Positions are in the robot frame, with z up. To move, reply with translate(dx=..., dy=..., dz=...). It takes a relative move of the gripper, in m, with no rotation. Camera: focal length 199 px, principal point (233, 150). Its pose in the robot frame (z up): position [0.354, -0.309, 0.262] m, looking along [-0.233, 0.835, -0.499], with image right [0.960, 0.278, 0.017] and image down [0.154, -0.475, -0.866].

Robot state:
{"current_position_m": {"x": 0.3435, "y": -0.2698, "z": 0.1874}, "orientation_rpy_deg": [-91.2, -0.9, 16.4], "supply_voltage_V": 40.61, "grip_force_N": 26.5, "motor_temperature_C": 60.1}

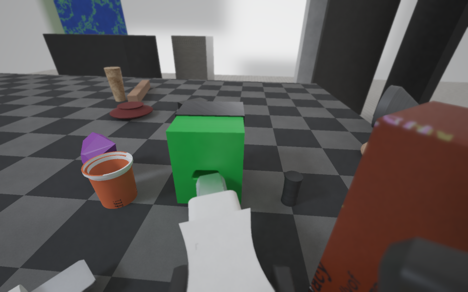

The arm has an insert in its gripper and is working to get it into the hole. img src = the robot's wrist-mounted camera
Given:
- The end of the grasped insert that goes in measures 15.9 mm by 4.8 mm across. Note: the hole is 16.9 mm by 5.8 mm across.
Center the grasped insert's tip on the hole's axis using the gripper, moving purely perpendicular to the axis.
translate(dx=-0.0019, dy=-0.0005, dz=-0.0012)
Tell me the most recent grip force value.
26.5 N
